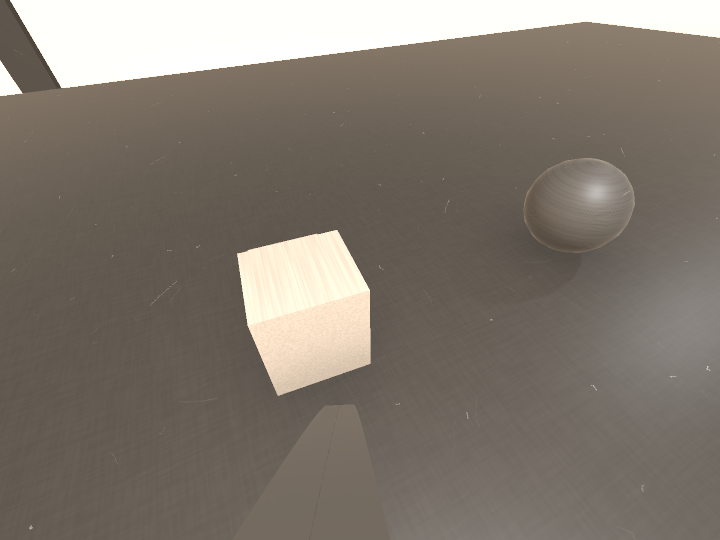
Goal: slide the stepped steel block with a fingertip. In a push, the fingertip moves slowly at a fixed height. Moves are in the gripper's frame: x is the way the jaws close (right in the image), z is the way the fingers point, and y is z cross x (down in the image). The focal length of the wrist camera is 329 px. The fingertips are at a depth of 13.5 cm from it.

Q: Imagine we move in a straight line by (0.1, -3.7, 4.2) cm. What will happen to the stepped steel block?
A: It slides, and turns counterclockwise by about 15° (seen from above).

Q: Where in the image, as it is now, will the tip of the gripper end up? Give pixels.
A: (343, 309)

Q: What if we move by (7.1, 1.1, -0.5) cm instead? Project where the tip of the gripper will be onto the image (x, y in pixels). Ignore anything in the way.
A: (519, 440)
